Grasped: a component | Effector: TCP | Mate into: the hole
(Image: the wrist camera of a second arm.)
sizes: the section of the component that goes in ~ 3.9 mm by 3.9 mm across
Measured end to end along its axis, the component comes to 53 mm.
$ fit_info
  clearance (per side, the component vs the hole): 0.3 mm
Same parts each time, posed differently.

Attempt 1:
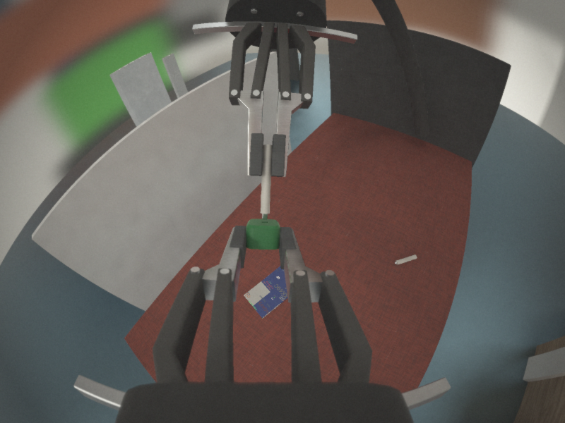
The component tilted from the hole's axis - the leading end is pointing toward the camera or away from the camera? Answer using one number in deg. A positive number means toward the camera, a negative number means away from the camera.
0.0

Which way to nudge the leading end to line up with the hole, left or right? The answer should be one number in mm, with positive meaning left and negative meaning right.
0.0

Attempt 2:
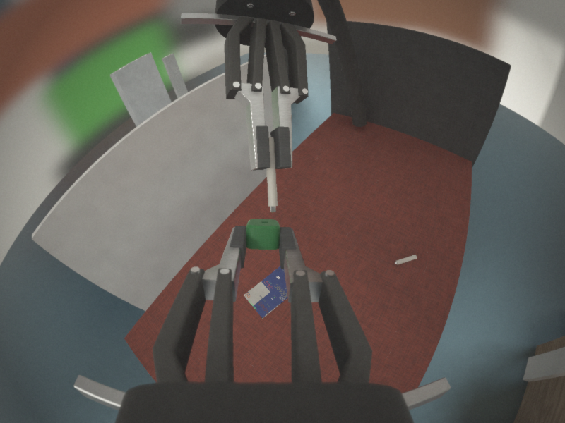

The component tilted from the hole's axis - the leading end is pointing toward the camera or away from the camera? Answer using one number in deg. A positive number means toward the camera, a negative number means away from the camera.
0.8

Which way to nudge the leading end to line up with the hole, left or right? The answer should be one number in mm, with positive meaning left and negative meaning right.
6.0

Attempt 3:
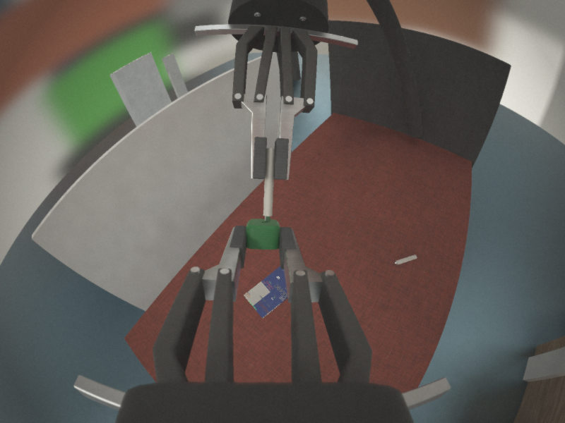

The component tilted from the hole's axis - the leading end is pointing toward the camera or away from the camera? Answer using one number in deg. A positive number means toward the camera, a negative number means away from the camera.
0.0

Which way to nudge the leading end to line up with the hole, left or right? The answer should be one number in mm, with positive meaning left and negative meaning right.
2.0

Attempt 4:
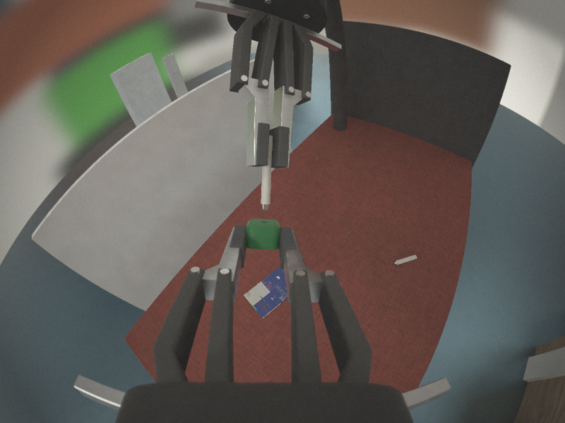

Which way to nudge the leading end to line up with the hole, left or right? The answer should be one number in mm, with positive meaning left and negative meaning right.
0.1

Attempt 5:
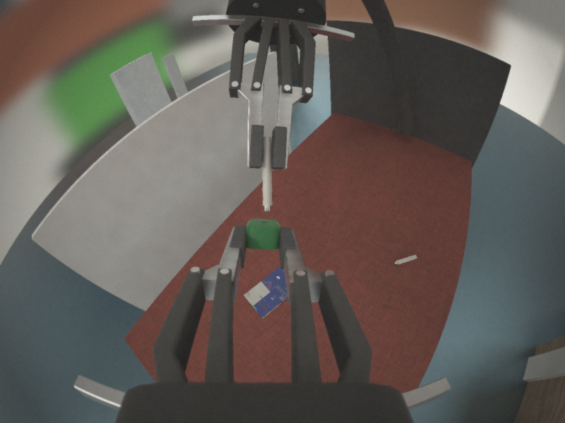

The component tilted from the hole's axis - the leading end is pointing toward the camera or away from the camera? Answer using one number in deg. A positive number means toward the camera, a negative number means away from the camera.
0.5

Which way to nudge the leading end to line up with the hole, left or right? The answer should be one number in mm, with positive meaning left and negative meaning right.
1.9
